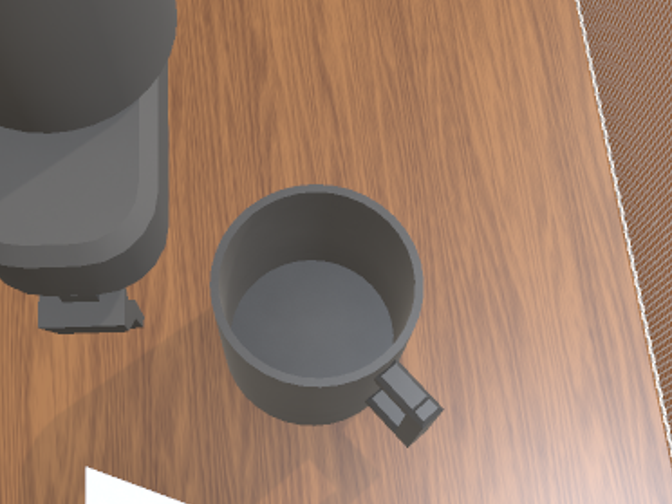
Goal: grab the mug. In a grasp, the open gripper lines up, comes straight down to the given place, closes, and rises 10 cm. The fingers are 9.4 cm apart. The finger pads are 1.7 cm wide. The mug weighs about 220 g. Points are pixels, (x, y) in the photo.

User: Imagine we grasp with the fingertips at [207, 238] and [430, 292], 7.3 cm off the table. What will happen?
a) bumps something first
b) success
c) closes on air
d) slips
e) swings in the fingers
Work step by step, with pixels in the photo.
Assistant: Way in: clear.
The fingers overlap it by 0.9 cm from their tips.
Width at the pads: 8.3 cm
Once gripped, the pads press on it head-on.
Weight: about 220 g
Center of mass: [322, 327], 1.4 cm horizontally from the middle of where it's gripped
The pads can hold that.
Answer: b
